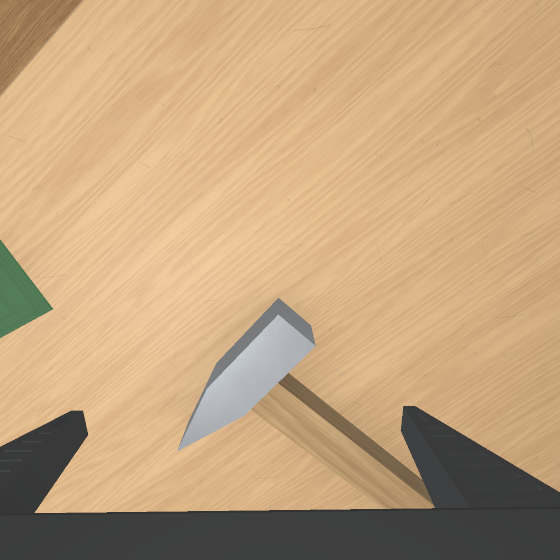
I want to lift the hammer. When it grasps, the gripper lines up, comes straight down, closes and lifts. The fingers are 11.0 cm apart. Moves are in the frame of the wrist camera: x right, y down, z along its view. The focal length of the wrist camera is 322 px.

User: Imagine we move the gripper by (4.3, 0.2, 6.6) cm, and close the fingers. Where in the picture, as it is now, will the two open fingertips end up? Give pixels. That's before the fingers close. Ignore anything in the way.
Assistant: (234, 373) and (434, 370)

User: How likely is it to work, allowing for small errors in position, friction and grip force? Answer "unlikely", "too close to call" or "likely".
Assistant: unlikely
